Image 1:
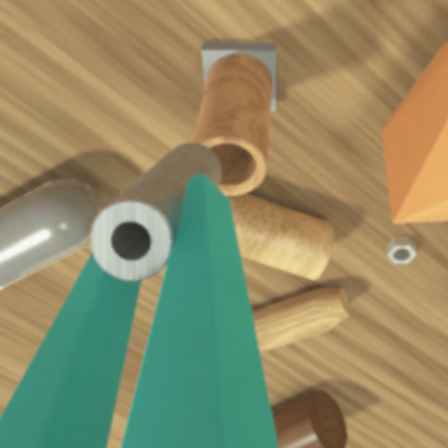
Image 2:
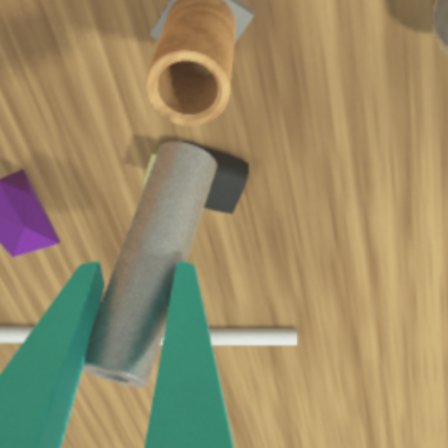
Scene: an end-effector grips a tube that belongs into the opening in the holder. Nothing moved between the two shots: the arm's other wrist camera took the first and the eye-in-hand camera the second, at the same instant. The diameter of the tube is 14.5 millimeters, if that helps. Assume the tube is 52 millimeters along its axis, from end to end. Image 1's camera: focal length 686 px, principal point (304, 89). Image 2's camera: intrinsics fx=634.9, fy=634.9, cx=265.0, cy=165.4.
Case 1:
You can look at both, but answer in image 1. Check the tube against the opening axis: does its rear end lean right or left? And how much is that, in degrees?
8 degrees left

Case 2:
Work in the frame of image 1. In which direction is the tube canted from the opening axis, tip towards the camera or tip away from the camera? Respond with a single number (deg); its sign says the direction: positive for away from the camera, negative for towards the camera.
28

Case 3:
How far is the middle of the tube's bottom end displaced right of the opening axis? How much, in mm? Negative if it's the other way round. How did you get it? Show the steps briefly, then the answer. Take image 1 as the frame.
Tip at (192, 171), opening at (227, 167)
Gap along the axis ≈ 12.5 mm
Pushed straight in, it lands at (198, 139)
Its miss has a component of 33.5 px left
Scale that way ≈ 3.82 px/mm
Offset = 33.5 / 3.82 = 8.8 mm
So: -8.8

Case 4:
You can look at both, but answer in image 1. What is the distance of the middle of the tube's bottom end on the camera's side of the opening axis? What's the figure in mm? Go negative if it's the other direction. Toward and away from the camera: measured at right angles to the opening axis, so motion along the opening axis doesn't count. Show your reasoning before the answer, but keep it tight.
Image 1: tip at (192, 171), opening at (227, 167)
Image 2: tip at (187, 158), opening at (187, 90)
Let g be the gap along the axis, d the offset away from image 1's camera, and s the offset to the right in image 1
s ≈ -8.8 mm
In image 1 it looks 2.0 mm out along the axis: 0.66 g + 0.75 d + 0.03 s = 2.0
In image 2 it looks 16.0 mm out along the axis: 0.48 g - 0.76 d - 0.44 s = 16.0
Solving: g = 12.6 mm, d = -8.0 mm
So: 8.0
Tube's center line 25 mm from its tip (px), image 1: (168, 198)
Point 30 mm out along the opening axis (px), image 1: (215, 253)
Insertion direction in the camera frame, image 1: [0.00, -0.57, 0.82]
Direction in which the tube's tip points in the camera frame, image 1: [0.04, -0.11, 0.99]
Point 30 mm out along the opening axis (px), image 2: (172, 158)
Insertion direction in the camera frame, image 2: [0.00, -0.57, 0.82]
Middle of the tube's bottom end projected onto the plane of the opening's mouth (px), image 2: (192, 131)

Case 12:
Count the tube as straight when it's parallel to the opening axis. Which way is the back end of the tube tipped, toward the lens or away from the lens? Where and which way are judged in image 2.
Away from the lens
